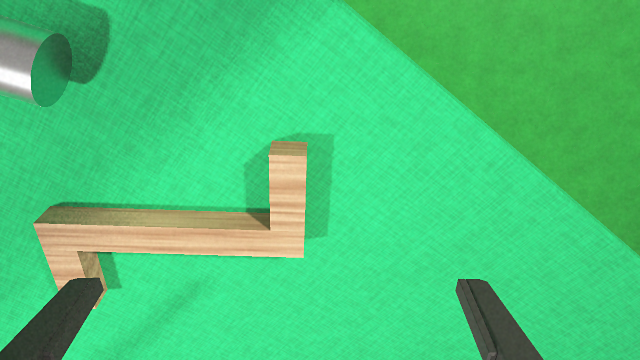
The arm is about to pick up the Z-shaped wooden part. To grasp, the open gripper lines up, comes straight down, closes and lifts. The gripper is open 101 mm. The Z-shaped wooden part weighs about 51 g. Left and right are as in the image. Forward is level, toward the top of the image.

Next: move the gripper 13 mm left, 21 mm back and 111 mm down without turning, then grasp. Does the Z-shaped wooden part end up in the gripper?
Yes

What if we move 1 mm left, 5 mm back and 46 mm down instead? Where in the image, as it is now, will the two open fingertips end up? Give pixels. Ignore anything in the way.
(156, 207) and (416, 208)

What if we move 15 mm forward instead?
(88, 242) and (465, 244)

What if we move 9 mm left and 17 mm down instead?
(98, 244) and (413, 245)
